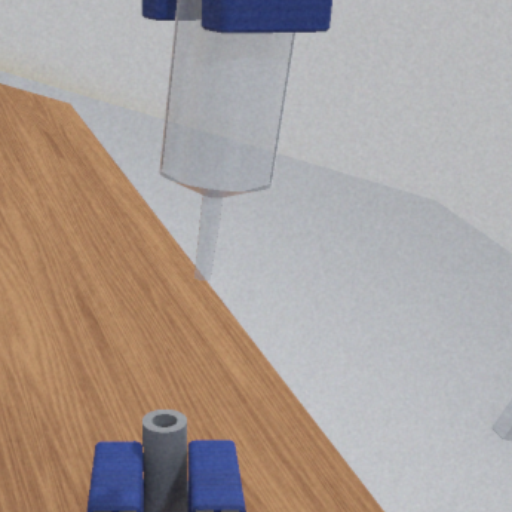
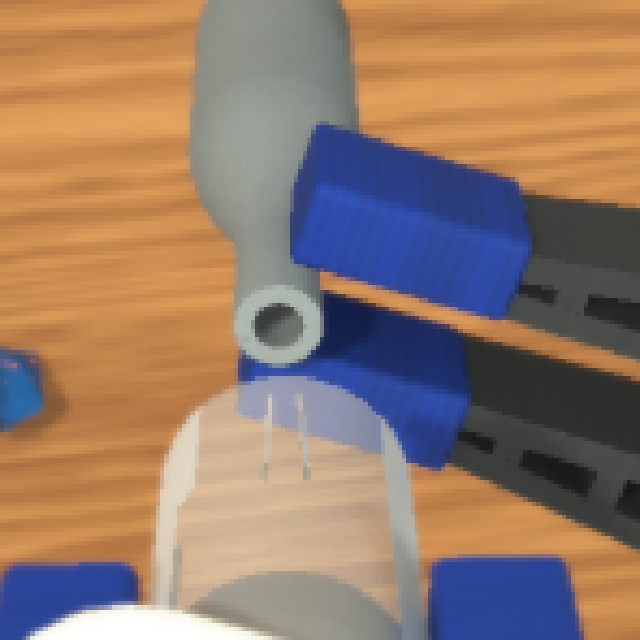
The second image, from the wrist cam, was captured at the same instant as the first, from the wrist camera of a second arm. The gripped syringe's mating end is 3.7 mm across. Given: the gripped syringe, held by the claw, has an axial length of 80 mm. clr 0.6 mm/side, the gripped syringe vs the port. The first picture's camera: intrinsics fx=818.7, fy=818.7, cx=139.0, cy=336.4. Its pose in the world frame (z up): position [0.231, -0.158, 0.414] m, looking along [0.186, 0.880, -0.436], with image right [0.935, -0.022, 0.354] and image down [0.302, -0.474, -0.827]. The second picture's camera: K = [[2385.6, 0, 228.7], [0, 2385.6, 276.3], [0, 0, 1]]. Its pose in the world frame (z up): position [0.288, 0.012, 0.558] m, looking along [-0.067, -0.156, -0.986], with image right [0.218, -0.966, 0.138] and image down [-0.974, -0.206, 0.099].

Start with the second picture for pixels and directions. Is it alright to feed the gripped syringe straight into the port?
Not yet. Swing the gripped syringe's rear end 7° to the far side, pivoting on its tip. Move the gripped syringe 7.3 mm to the far side. Then push it straight in.
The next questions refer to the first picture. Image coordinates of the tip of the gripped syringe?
(202,278)
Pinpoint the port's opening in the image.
(164,420)
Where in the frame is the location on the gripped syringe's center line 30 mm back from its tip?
(225,103)
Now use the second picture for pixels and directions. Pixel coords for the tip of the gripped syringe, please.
(285,404)
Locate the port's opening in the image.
(278,325)
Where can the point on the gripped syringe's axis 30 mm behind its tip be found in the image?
(286,561)
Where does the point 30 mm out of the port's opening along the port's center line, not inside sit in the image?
(281,491)
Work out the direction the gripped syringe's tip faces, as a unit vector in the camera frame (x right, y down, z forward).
[0.02, -0.33, 0.94]
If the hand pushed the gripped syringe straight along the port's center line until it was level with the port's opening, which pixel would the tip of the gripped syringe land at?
(281,257)
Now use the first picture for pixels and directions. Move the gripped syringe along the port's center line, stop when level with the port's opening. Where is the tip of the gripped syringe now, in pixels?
(201,415)
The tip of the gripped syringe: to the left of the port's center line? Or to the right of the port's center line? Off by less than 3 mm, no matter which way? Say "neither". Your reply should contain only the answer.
Right
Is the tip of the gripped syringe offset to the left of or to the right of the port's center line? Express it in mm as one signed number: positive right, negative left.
7.0
